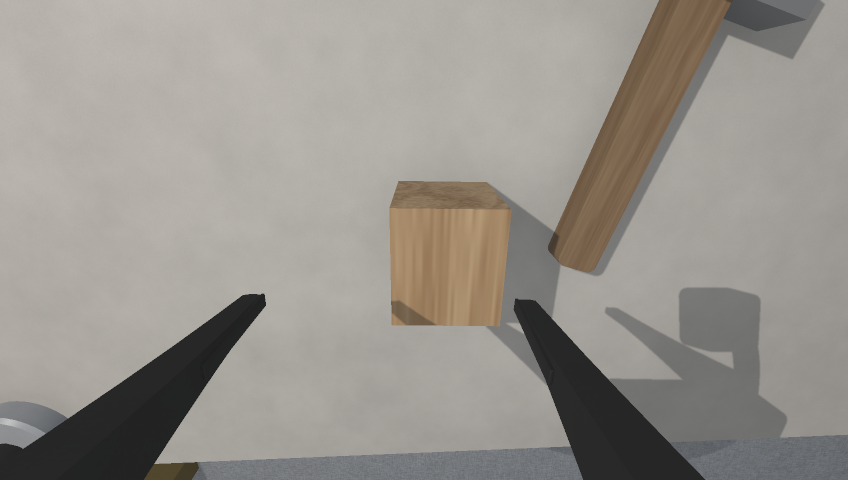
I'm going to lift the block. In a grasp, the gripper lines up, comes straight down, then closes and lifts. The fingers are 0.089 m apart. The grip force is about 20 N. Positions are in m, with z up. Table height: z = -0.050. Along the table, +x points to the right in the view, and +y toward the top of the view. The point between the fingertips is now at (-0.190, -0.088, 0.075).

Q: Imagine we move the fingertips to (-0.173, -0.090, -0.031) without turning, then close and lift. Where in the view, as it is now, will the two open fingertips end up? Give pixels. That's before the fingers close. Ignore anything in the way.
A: (362, 218) and (500, 221)

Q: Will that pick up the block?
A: Yes

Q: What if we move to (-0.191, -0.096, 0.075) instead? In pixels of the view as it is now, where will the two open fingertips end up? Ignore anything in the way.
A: (265, 319) and (508, 323)

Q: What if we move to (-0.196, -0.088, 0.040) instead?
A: (284, 259) and (481, 264)
